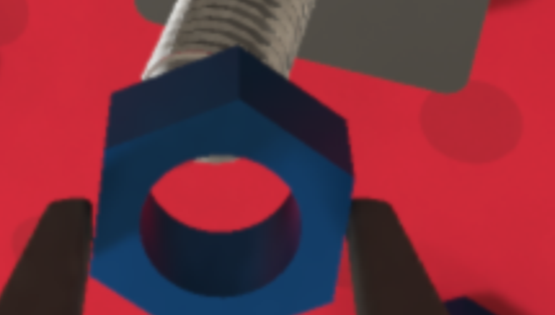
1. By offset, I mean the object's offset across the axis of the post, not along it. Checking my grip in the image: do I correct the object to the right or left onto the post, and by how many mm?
Left, 4.0 mm

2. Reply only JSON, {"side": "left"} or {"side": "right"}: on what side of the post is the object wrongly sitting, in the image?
{"side": "right"}

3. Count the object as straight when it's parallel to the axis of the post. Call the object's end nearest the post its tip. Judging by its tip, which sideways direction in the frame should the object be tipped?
Right

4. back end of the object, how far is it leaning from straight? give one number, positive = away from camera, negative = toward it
-13°

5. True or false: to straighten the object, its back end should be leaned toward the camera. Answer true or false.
false
